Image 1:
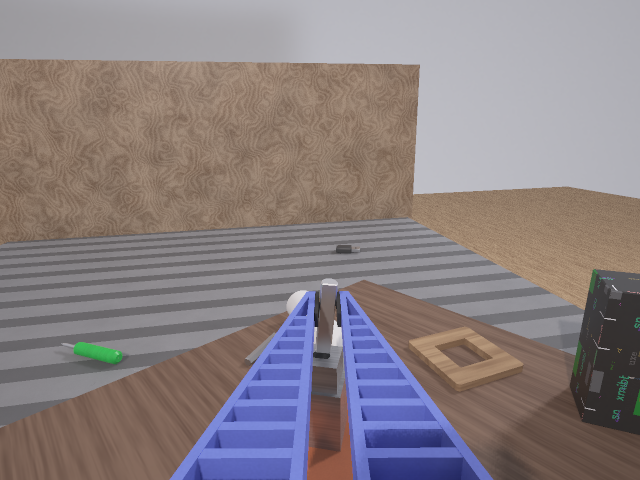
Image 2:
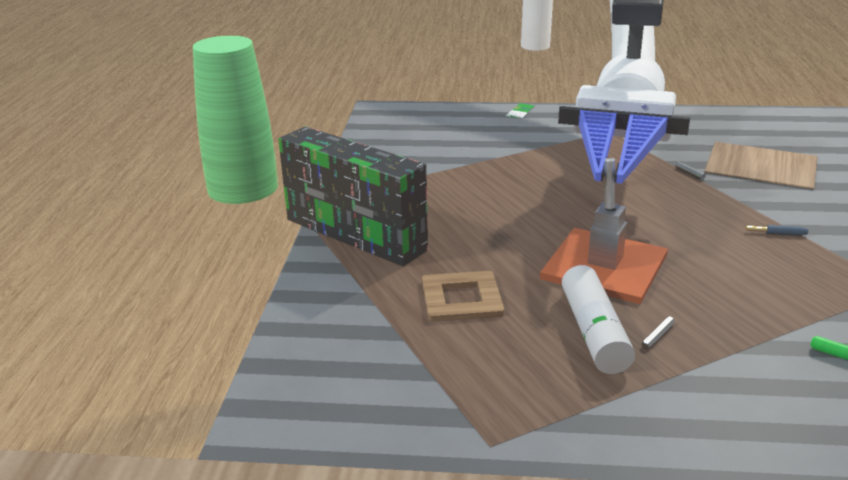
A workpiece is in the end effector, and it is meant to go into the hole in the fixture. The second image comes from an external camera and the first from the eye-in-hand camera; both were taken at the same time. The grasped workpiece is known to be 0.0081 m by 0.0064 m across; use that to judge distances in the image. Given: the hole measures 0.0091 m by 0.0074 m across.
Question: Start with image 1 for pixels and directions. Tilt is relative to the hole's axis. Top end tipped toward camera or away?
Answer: toward
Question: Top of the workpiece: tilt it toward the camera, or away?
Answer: Away
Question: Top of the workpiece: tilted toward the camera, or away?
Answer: Toward
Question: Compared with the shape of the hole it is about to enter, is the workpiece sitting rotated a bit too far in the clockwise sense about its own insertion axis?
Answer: No
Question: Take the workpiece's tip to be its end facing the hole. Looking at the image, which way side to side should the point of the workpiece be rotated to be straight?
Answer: Right
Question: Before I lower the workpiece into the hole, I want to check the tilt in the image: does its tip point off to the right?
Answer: No
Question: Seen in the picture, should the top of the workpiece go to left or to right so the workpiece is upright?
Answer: left
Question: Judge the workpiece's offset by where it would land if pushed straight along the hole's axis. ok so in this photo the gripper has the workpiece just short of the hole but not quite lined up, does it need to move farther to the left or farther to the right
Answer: farther to the left
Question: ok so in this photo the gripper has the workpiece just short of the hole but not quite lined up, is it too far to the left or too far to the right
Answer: too far to the right
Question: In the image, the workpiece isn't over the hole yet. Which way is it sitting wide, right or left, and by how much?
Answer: Right, 0.9 mm
